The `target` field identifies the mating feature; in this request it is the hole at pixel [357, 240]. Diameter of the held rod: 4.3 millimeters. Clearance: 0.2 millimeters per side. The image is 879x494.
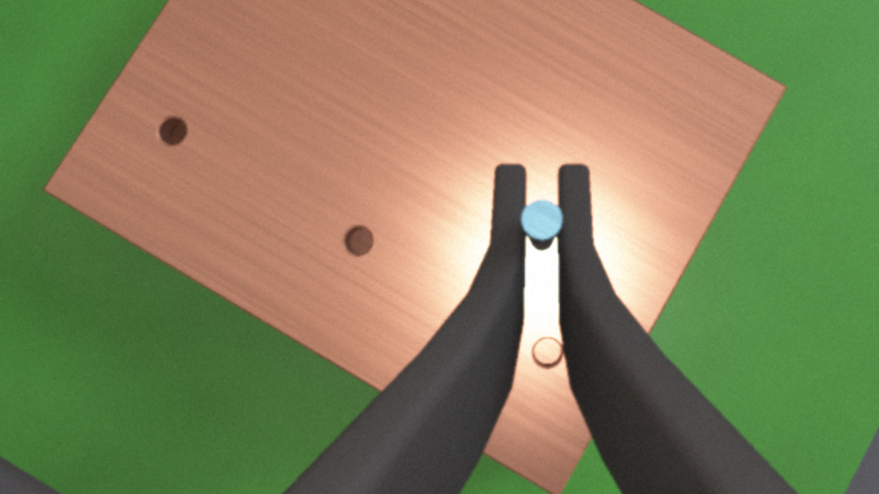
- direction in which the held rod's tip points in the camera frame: [-0.03, 0.14, 0.99]
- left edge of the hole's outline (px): [344, 240]
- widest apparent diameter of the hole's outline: 28 px
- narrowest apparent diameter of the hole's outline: 27 px
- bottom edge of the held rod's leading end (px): [541, 251]
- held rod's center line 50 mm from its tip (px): [541, 226]
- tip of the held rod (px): [541, 239]
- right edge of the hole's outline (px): [371, 240]
